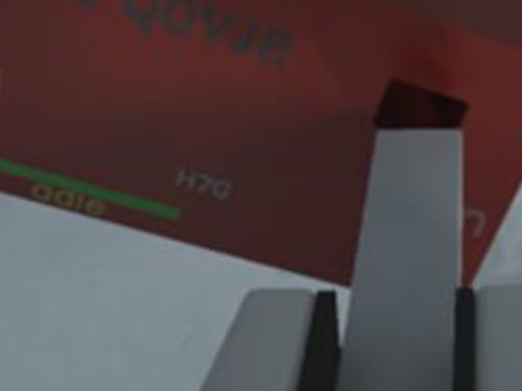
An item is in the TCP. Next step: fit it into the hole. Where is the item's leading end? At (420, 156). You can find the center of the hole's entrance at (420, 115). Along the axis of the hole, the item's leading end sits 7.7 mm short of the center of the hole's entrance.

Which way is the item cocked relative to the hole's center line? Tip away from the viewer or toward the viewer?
away
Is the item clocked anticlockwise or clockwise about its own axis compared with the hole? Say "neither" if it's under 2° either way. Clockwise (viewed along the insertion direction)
anticlockwise
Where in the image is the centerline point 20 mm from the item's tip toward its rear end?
(410, 264)
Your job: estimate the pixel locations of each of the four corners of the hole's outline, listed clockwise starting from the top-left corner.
(390, 78), (469, 104), (448, 151), (371, 127)
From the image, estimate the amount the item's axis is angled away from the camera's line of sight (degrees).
27
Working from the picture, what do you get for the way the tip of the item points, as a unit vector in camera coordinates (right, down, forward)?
[-0.04, -0.45, 0.89]
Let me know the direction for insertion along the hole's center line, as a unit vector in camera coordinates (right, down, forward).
[-0.02, -0.59, 0.80]
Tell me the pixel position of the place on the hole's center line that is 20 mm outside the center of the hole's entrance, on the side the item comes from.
(408, 241)
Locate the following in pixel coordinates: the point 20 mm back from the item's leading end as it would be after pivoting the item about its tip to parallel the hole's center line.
(407, 296)
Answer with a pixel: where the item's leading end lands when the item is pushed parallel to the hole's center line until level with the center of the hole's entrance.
(424, 111)
